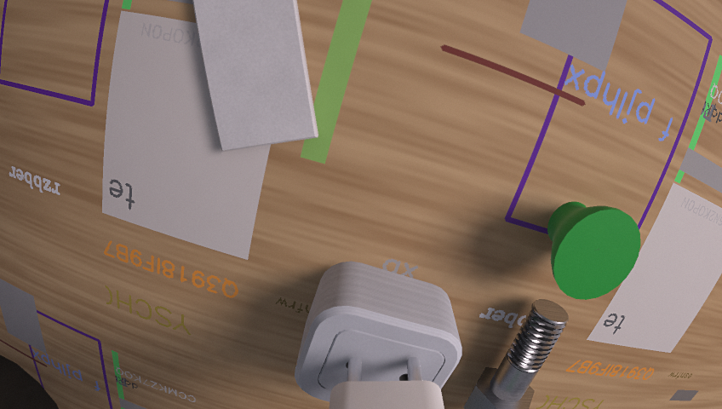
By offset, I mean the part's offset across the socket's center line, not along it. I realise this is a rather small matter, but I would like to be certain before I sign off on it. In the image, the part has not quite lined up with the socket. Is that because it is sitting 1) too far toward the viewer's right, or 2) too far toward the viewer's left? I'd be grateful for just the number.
1

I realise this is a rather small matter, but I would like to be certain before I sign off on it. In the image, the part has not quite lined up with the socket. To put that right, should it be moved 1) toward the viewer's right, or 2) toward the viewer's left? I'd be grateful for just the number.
2

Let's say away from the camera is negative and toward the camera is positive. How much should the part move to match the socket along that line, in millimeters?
-5.7 mm

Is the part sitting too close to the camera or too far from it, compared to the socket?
Too close

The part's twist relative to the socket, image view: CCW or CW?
CCW

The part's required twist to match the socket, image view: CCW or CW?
CW

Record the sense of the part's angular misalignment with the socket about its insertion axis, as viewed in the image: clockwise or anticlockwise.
anticlockwise

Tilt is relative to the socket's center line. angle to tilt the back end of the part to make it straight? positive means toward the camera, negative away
-2°

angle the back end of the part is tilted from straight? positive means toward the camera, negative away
+2°
